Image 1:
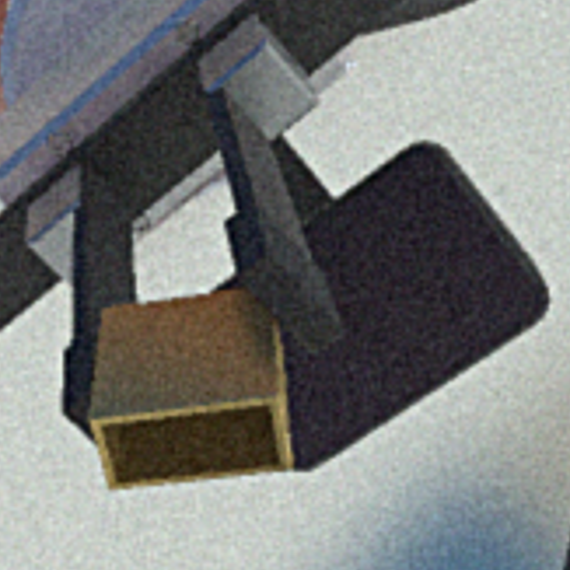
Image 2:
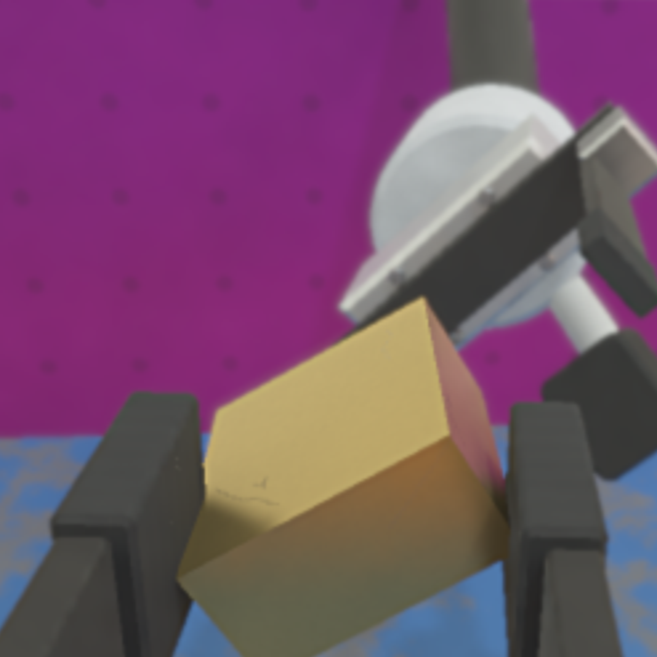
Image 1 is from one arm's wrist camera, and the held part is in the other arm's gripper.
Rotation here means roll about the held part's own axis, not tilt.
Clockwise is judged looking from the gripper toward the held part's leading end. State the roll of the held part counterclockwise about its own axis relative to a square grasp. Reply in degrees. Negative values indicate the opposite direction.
30.2

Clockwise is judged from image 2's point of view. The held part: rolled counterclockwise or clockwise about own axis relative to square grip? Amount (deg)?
30.2° counterclockwise

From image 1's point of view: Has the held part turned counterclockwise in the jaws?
no
